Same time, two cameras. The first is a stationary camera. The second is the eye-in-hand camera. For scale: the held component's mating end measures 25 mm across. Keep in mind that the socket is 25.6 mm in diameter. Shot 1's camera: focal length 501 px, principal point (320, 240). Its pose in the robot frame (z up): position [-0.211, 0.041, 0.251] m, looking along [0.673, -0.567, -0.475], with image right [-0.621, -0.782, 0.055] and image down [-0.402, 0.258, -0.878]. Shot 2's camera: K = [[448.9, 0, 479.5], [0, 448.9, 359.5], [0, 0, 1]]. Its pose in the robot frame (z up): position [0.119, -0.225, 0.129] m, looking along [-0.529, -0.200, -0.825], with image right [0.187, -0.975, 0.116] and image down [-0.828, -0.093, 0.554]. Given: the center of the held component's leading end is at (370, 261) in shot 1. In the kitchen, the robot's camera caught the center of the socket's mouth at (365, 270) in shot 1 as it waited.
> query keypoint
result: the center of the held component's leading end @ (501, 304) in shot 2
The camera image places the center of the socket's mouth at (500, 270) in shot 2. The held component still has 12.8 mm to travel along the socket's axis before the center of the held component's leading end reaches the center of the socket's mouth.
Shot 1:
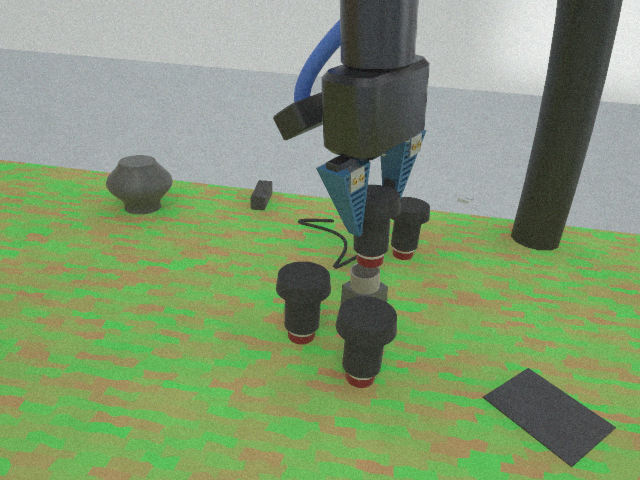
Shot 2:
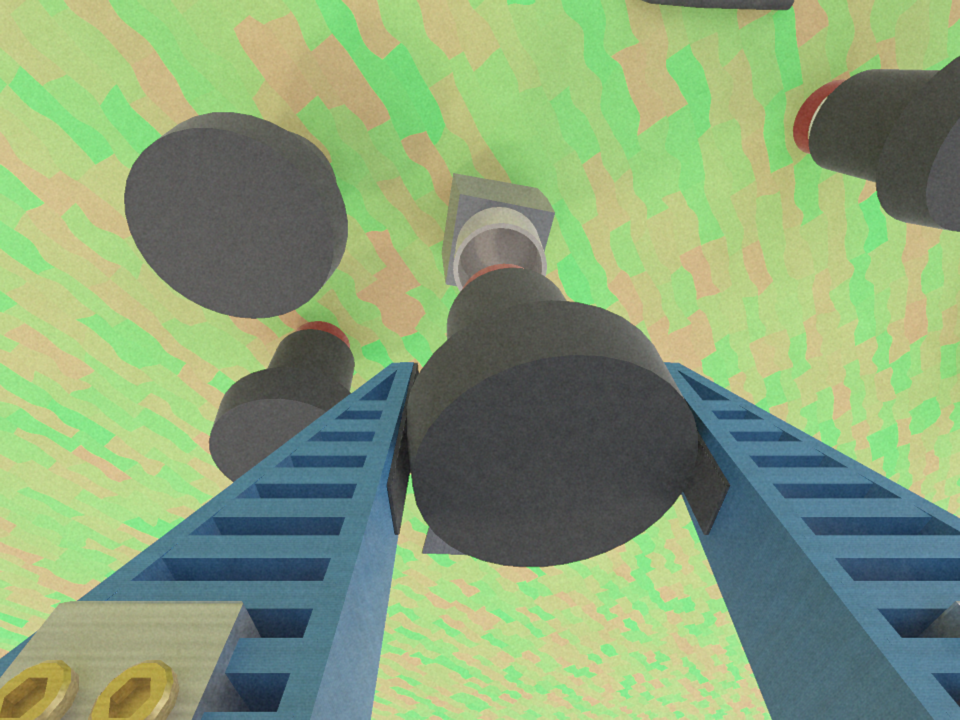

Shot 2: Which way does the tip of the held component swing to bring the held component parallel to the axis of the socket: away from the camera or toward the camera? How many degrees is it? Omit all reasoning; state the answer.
toward, 1 deg
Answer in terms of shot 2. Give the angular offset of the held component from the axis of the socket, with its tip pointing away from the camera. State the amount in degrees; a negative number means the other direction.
1
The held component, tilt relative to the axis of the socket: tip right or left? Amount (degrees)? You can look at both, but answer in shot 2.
left, 5 deg
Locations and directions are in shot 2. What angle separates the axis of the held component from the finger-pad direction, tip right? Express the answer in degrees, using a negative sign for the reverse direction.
-5
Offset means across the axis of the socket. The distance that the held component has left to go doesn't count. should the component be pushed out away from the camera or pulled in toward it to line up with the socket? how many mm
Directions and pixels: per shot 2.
pulled in toward the camera, 5.4 mm
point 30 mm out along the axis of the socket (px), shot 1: (365, 243)
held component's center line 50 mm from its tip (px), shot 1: (372, 212)
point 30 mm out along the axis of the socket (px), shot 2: (504, 315)
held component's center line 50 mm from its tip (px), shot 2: (535, 411)
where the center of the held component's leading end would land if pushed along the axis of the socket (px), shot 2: (499, 286)
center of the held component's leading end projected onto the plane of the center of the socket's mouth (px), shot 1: (369, 272)
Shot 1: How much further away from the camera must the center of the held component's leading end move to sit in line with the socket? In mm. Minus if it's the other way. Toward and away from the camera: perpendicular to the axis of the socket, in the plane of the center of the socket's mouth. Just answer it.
3.1
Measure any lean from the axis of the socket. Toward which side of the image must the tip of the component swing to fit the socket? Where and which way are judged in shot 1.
Right
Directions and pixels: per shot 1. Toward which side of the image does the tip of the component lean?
Left
